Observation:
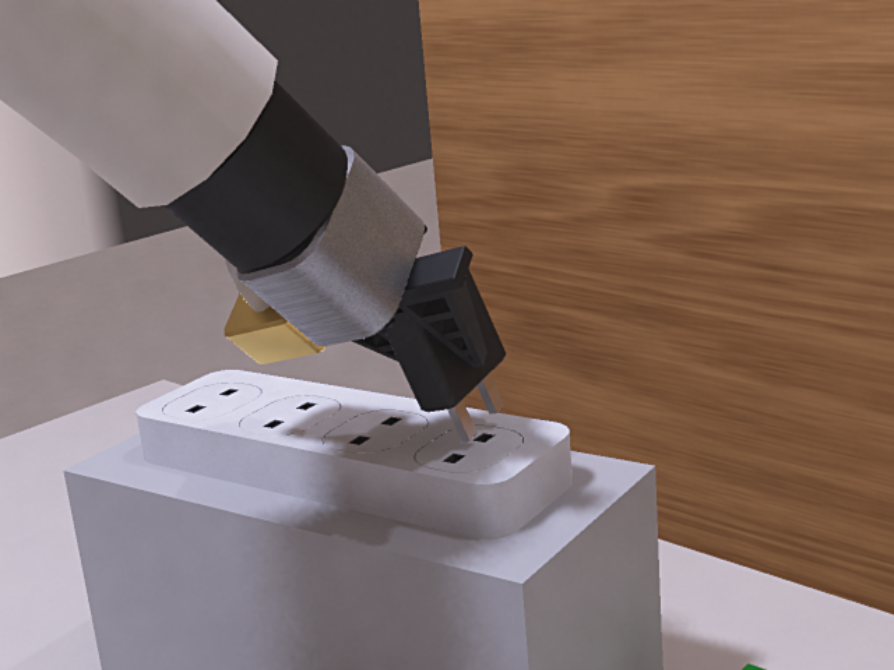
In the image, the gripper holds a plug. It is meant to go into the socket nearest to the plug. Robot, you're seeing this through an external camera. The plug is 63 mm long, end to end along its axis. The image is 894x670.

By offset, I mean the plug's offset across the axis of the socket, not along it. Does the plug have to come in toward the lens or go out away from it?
in

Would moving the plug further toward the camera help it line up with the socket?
Yes

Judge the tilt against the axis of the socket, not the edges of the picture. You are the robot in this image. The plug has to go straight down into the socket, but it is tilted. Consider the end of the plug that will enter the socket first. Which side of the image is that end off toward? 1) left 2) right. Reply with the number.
2

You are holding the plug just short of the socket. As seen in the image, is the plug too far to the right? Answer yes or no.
Yes

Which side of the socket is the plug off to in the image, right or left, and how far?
Right, 6.7 mm
